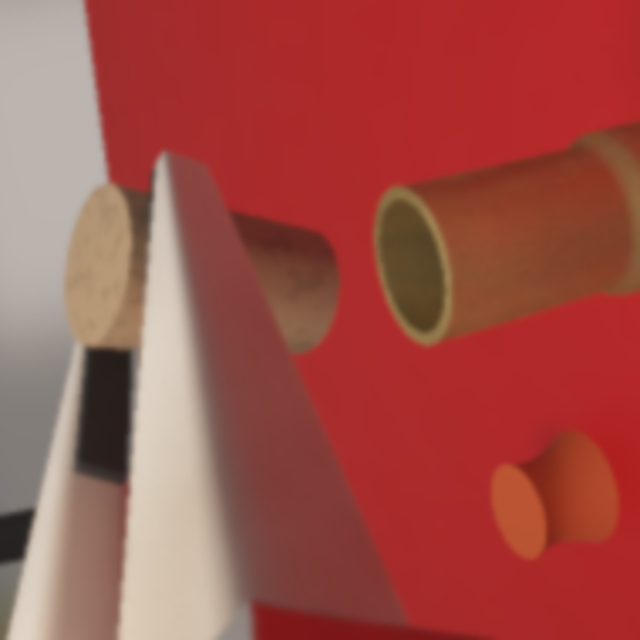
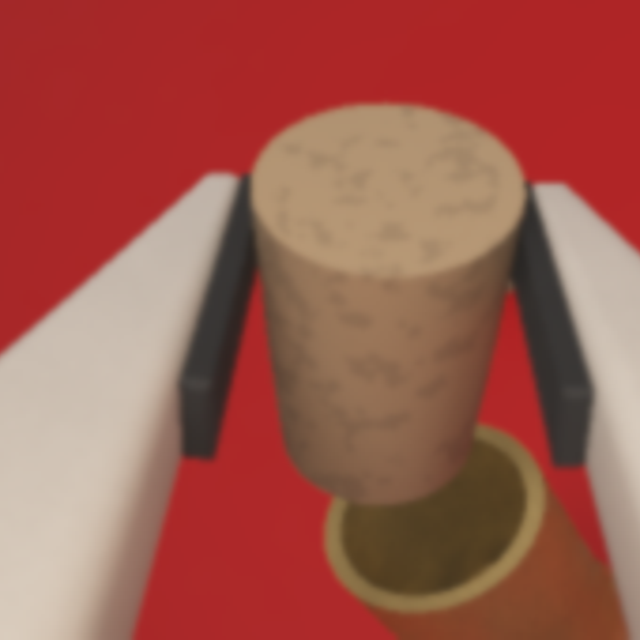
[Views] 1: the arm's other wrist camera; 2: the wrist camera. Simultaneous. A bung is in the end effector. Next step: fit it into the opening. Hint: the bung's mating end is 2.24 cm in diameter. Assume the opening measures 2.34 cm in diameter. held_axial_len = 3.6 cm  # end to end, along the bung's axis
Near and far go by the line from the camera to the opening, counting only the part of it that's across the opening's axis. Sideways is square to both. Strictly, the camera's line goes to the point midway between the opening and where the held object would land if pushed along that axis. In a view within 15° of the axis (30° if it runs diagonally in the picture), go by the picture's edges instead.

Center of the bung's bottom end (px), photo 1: (302,291)
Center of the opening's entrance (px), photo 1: (410,266)
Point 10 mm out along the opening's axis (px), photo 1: (358,279)
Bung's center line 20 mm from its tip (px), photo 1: (193,277)
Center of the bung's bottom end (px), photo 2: (377,430)
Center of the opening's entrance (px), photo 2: (432,513)
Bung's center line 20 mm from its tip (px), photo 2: (382,307)
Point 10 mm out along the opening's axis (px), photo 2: (401,473)
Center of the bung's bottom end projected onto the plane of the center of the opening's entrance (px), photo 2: (442,516)
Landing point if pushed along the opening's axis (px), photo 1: (414,264)

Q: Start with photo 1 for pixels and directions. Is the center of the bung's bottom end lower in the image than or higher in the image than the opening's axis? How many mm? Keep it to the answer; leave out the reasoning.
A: Higher, 0.2 mm

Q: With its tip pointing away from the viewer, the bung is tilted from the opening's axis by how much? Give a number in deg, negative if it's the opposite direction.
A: +16.6

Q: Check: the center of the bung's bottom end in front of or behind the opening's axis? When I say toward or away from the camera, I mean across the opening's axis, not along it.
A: In front

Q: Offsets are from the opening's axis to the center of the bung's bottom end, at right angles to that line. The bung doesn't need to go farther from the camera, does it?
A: Yes, it does.

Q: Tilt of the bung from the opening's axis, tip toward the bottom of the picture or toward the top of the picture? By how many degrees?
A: Down, 16.5°

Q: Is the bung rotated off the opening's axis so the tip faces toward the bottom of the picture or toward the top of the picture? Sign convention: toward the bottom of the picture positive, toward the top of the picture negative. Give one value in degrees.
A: +16.5
